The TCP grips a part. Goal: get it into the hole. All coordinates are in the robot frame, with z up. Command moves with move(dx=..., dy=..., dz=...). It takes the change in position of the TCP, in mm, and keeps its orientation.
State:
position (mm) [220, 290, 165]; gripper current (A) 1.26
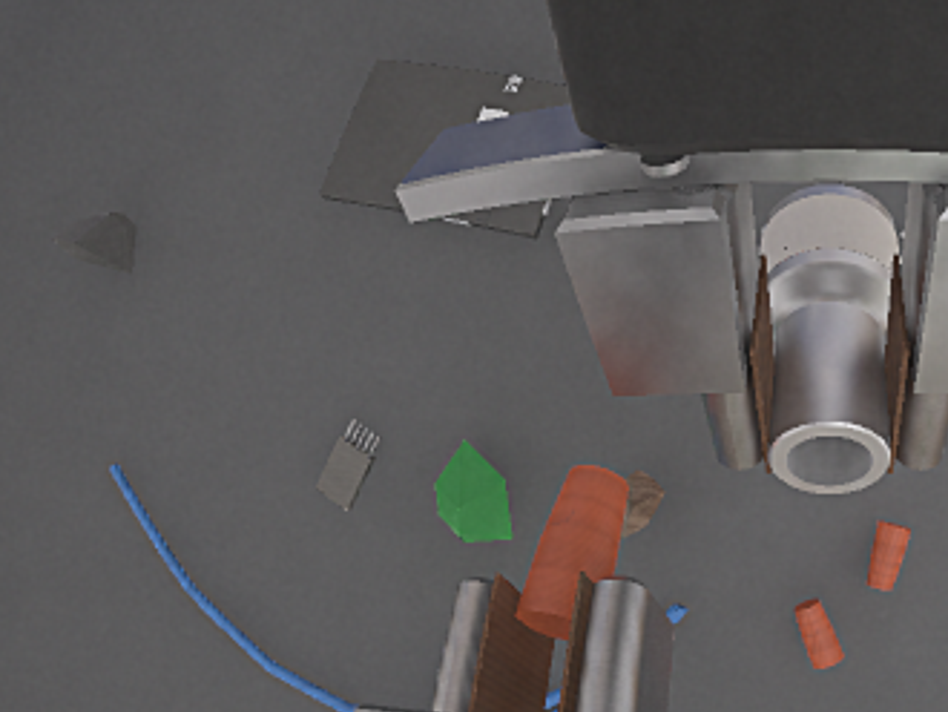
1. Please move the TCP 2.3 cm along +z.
move(dx=0, dy=0, dz=23)
